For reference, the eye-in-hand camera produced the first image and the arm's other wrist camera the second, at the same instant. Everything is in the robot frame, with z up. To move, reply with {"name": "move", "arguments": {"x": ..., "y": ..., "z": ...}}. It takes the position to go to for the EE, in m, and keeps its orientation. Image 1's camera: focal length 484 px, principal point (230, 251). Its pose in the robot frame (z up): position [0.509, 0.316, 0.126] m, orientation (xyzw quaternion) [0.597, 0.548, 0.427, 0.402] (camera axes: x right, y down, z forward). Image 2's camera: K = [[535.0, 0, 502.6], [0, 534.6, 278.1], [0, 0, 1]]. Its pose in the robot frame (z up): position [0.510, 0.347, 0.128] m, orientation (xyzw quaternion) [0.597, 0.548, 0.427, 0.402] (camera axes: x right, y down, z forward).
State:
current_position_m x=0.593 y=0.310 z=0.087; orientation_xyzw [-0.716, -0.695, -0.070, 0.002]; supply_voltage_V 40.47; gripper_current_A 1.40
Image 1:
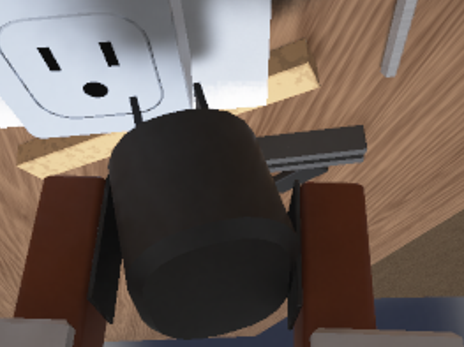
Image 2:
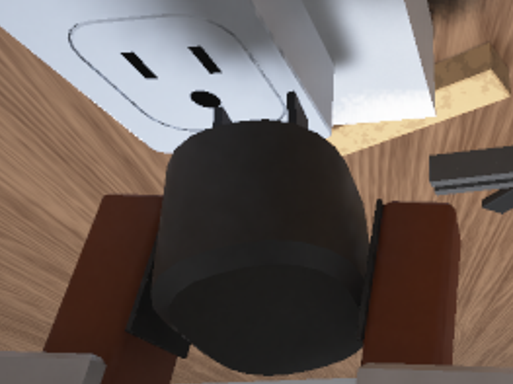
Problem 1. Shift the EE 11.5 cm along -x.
{"name": "move", "arguments": {"x": 0.478, "y": 0.310, "z": 0.087}}
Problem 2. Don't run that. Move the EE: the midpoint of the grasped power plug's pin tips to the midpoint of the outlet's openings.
{"name": "move", "arguments": {"x": 0.593, "y": 0.292, "z": 0.073}}
